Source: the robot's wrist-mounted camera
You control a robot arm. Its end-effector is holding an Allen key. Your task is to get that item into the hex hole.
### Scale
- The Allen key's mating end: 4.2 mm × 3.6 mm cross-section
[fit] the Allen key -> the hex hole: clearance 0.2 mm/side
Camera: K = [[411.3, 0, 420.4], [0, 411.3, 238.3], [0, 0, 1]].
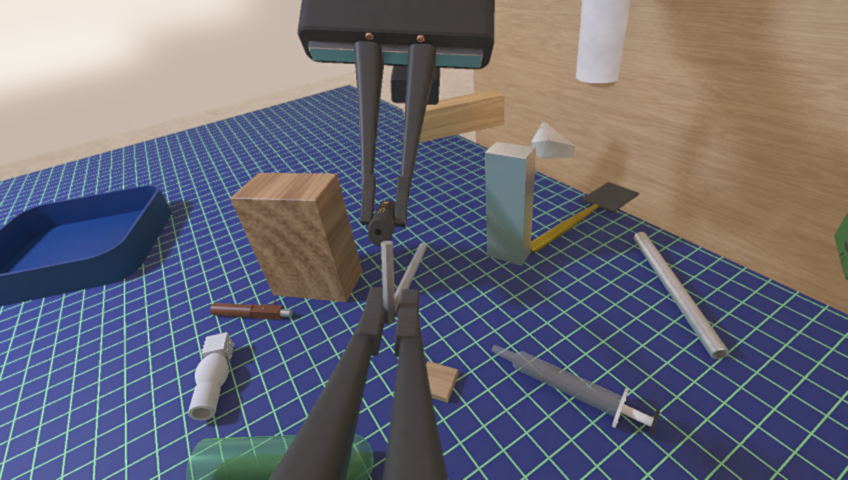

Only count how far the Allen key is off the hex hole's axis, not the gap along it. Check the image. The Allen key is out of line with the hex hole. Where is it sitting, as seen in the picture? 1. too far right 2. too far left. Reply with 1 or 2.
1
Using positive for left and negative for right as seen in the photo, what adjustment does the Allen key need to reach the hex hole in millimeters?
+27 mm
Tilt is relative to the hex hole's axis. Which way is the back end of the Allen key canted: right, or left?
It's canted left.
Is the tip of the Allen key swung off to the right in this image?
Yes.
